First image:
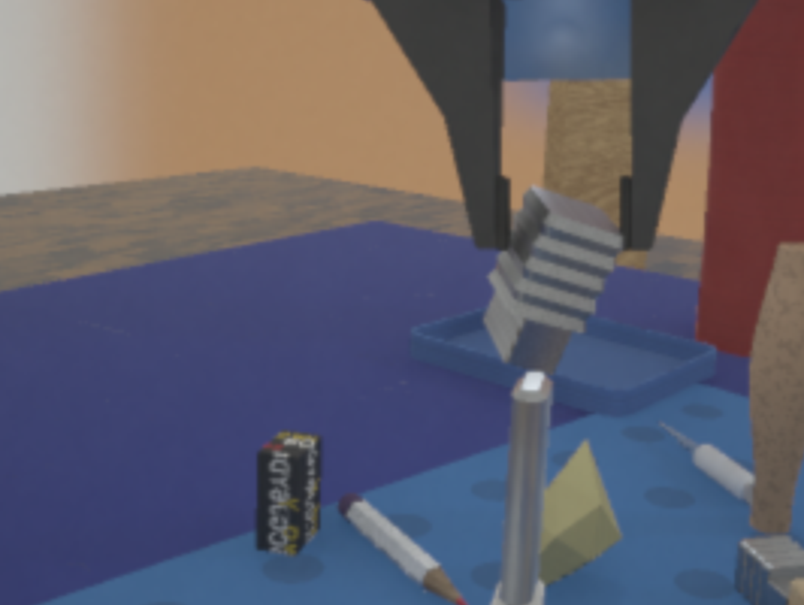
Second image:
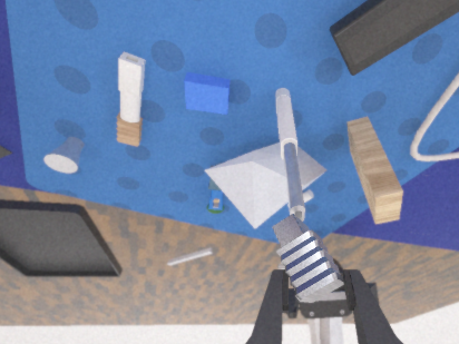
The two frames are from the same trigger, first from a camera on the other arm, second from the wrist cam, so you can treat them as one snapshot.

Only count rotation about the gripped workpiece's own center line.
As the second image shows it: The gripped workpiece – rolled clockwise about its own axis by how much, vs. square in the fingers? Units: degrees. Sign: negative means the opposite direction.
-24.1
